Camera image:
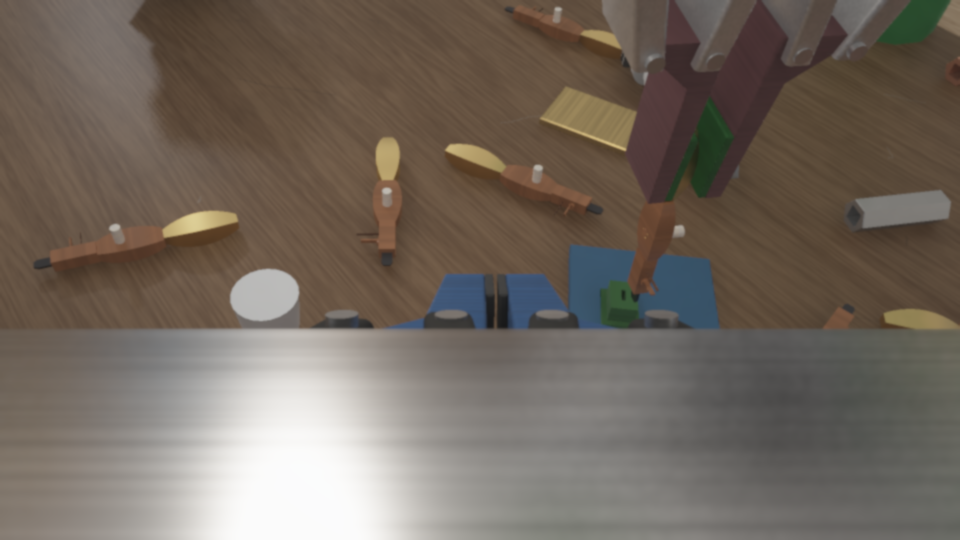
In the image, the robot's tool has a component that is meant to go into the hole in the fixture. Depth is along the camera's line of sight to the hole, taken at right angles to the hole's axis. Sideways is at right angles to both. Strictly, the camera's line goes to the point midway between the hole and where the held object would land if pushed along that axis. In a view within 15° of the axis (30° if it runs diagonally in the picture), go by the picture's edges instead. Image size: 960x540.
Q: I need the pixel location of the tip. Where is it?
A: [633, 299]

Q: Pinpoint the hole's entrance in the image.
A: [623, 295]

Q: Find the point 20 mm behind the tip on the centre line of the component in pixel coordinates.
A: [646, 257]

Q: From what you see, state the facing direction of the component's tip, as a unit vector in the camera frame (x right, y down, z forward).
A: [-0.07, 0.72, 0.69]

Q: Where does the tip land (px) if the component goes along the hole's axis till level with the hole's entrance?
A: [630, 309]

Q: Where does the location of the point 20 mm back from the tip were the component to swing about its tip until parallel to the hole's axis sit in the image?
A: [646, 261]

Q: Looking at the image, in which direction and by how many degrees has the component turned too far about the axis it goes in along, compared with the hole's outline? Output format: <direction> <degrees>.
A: counterclockwise 18.0

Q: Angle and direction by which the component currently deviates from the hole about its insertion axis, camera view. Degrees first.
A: 18.0° counterclockwise

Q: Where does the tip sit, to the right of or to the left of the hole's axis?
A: Right

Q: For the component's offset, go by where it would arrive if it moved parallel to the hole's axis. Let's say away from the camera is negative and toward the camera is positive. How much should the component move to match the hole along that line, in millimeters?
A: -5.7 mm

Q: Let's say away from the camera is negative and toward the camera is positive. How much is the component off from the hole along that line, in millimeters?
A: +5.7 mm

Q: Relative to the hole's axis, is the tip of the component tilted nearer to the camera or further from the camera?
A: Nearer
